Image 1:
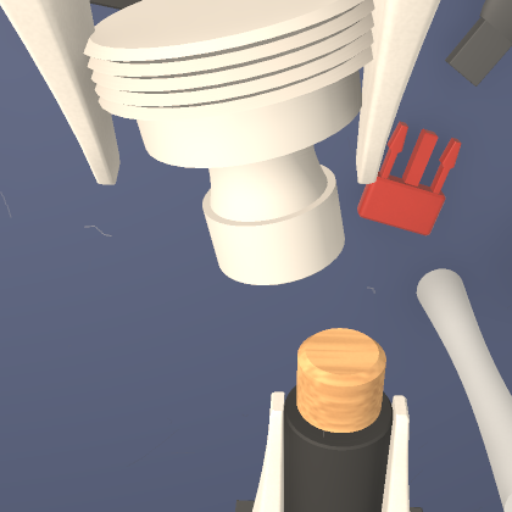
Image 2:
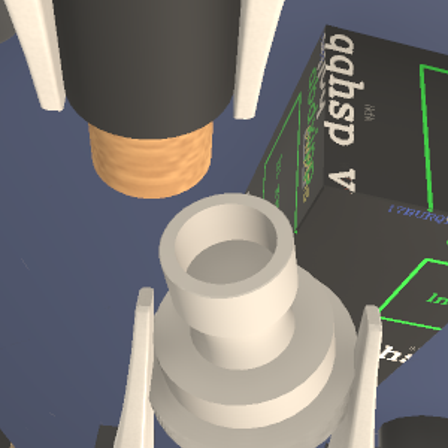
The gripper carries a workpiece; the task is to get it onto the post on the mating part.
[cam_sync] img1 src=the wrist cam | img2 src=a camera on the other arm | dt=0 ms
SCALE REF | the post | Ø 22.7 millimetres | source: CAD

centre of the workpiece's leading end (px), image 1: (281, 248)
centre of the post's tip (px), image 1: (342, 350)
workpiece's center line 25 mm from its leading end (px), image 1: (259, 151)
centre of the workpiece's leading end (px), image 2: (225, 242)
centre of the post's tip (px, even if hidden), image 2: (152, 161)
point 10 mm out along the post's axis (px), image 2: (153, 195)
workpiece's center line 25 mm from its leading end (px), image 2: (238, 306)
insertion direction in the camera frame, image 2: [0.05, -0.60, -0.80]
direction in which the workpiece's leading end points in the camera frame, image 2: [-0.14, -0.62, -0.77]
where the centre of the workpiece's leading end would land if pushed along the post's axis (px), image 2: (233, 153)
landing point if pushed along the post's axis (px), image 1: (281, 341)

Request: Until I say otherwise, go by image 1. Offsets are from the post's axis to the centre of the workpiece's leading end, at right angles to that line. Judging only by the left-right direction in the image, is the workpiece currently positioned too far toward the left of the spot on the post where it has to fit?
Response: Yes

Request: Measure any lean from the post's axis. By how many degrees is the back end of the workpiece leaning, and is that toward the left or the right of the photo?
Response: 10.4°, toward the left.

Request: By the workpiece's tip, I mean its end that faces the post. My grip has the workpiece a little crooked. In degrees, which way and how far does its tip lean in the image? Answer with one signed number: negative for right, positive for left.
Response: -10.4°

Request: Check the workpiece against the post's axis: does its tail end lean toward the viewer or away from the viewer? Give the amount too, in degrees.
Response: toward, 1.5 degrees

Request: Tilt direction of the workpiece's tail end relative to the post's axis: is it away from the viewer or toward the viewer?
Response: toward

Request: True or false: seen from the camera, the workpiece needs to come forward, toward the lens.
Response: True
